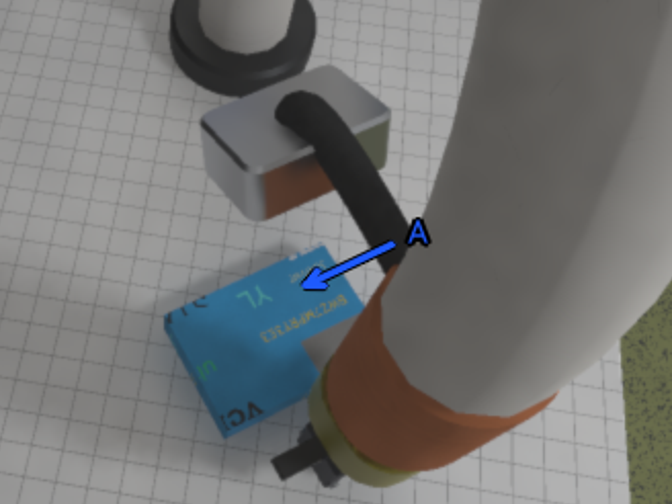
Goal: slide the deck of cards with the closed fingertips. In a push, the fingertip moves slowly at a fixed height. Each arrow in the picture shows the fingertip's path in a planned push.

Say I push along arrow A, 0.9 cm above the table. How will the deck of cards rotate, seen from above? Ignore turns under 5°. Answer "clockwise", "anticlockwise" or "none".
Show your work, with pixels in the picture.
The push goes from [392, 244] to [306, 285].
In the picture, it goes mostly left.
The center of mass is at [274, 337].
The push's line passes above the center of mass.
Pushing left, above the center of mass, turns it counterclockwise.
Answer: anticlockwise
